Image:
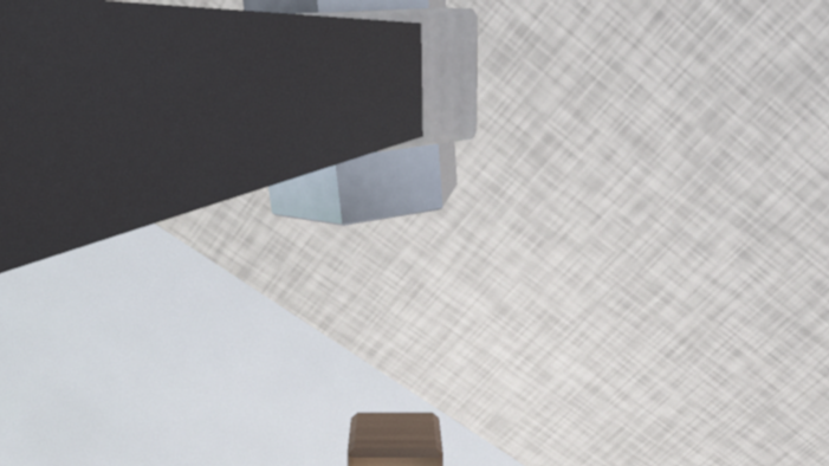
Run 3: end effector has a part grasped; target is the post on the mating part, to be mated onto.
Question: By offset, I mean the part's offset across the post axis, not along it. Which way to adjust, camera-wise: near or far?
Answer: Near.
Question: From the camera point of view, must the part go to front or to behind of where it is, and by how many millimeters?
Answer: To front, 12.1 mm
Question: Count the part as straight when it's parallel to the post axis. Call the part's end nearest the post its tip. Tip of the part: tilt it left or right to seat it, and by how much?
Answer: Left by 5°
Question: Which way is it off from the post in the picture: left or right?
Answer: Left
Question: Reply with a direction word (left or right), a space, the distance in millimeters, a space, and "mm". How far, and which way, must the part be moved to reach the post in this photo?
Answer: right 2.8 mm
